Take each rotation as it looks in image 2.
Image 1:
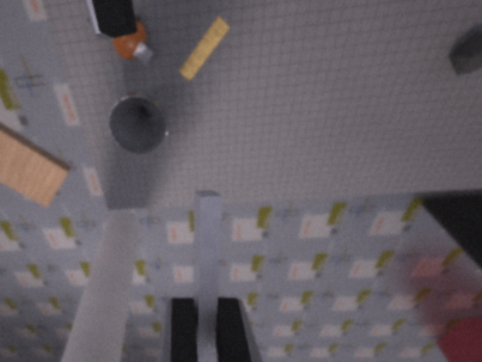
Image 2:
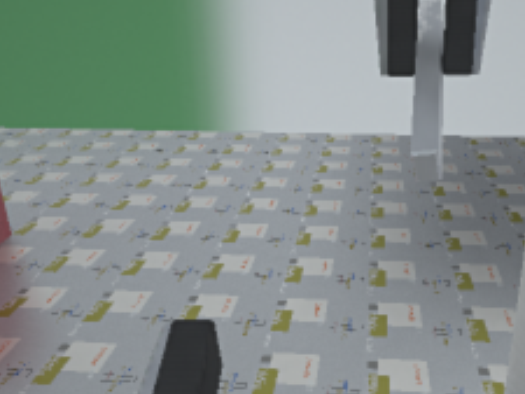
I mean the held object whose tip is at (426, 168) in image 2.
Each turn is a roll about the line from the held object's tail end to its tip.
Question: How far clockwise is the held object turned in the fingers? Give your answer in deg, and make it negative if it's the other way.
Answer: -8

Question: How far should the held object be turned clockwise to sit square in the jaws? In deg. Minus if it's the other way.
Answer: 8
